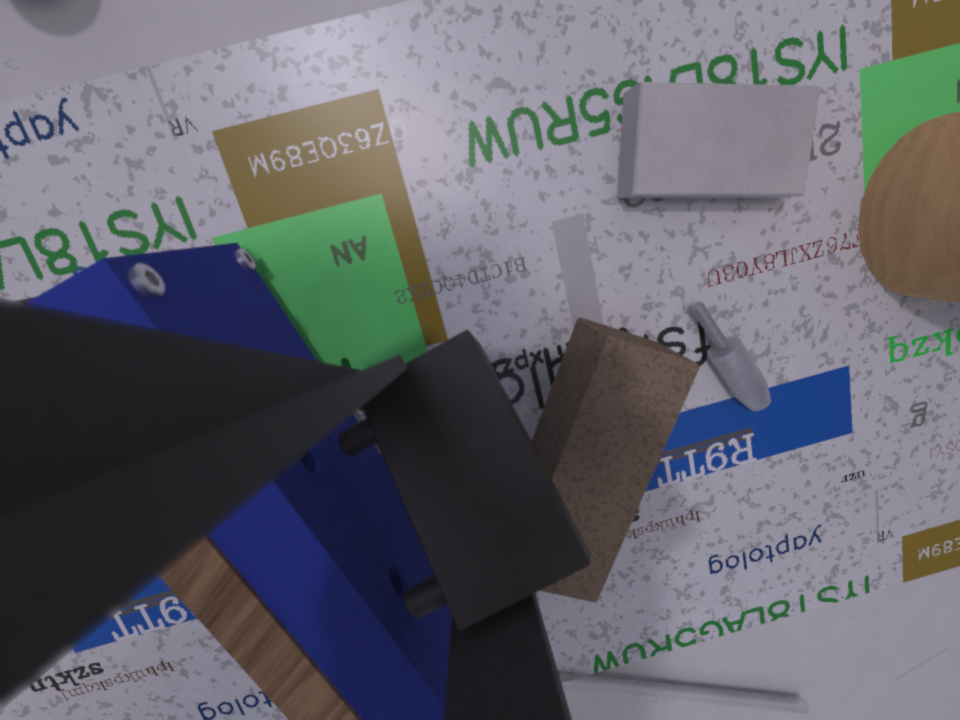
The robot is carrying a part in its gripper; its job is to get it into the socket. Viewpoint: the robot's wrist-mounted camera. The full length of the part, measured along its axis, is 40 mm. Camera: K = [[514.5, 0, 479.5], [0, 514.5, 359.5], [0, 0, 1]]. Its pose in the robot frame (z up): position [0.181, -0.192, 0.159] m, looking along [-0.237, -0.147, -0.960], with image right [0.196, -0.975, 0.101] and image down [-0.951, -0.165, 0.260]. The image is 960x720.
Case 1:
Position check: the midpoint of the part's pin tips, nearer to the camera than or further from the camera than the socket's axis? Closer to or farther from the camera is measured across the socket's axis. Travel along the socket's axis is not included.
Nearer

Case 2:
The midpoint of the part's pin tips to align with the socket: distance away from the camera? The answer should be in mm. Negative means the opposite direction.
+2

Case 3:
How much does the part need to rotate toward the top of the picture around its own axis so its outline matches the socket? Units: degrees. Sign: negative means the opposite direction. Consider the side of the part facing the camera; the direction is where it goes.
-32.4

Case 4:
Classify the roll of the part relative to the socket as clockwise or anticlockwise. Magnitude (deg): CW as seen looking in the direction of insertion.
Clockwise, 32.4°

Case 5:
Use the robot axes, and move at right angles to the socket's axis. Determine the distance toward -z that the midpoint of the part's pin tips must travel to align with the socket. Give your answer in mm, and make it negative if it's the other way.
+3

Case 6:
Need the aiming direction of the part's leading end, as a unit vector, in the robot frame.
[-0.65, 0.76, -0.04]

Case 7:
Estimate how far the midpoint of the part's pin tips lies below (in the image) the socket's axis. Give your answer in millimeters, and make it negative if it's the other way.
+2

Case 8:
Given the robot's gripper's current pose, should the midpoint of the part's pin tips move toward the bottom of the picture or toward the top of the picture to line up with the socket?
Up

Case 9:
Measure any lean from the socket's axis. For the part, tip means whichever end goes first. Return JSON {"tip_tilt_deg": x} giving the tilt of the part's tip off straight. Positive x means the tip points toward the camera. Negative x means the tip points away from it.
{"tip_tilt_deg": -2.6}

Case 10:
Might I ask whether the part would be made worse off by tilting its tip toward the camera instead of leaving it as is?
No

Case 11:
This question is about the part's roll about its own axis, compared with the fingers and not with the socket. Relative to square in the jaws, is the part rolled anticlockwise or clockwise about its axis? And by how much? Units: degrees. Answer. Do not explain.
Clockwise, 20.9°

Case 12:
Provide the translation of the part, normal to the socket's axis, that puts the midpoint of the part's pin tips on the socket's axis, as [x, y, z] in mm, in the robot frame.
[0.9, 0.7, -2.7]

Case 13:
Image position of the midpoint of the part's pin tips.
(375, 521)

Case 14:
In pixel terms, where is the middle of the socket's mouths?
(355, 521)

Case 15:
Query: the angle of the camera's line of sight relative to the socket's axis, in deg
68.0°

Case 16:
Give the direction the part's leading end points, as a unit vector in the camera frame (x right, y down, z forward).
[-0.87, 0.48, 0.09]

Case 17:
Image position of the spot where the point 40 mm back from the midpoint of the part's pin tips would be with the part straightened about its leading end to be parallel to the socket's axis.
(527, 438)

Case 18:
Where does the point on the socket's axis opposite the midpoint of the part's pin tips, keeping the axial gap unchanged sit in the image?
(374, 511)

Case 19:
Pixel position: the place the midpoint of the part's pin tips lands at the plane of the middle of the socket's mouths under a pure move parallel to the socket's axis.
(356, 531)
